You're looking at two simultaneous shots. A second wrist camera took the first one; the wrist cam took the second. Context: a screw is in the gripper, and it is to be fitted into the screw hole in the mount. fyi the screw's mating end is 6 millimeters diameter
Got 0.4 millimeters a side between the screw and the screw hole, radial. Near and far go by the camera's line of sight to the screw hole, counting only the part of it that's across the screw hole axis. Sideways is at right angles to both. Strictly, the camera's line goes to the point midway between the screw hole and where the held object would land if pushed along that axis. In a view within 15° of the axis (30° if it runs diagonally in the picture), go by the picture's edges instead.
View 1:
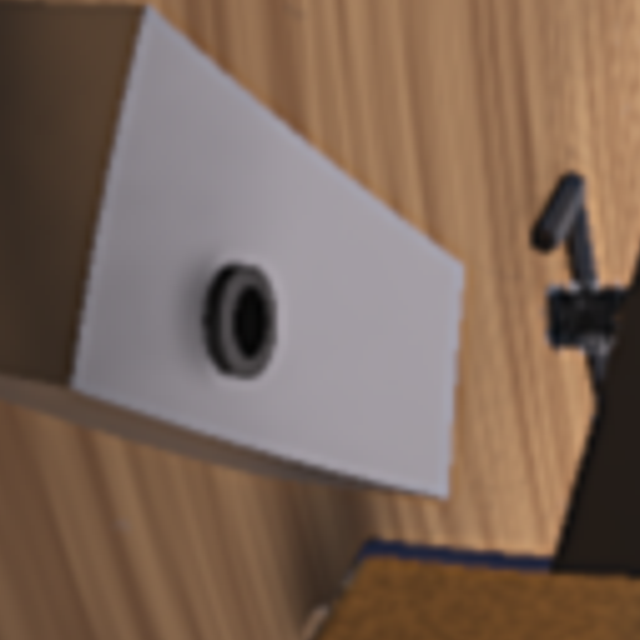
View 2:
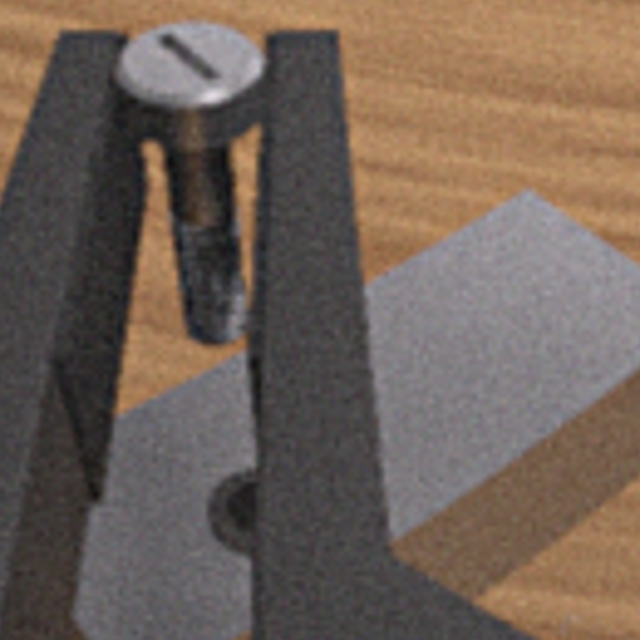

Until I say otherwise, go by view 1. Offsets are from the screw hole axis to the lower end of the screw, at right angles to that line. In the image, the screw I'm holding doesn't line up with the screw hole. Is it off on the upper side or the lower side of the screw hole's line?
upper
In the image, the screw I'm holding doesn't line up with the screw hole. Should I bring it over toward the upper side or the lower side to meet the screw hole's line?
lower
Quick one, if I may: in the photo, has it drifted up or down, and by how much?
Up, 2.3 mm
